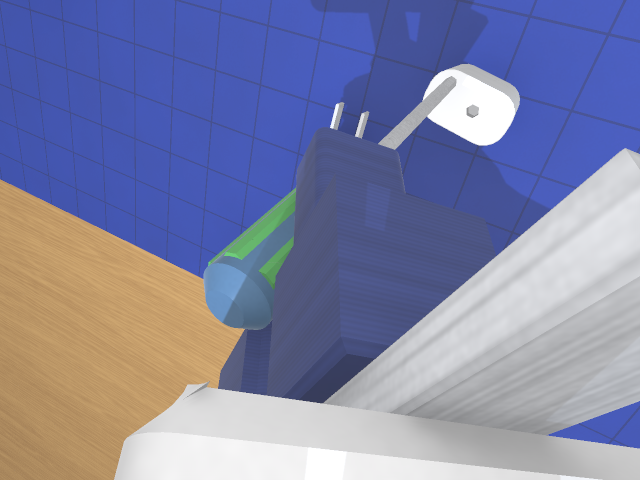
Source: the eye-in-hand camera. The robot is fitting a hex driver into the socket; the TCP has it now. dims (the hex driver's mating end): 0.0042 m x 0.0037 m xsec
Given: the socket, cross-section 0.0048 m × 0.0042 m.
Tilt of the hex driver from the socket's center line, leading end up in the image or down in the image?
Up
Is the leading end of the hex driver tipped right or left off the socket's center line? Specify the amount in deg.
5° right
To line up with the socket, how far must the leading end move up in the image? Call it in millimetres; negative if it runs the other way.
-9.9
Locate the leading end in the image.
(451, 81)
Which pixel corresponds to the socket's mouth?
(472, 111)
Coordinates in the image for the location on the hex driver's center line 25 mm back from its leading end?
(428, 104)
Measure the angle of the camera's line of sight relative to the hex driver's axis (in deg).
22
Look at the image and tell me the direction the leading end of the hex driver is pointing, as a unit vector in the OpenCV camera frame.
[0.49, -0.53, 0.69]
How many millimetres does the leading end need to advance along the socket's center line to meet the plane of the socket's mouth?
Unclear when looking along the axis: probably 0 to 14 mm. A look from the side would settle it.
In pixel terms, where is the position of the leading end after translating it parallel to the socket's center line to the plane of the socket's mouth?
(452, 81)
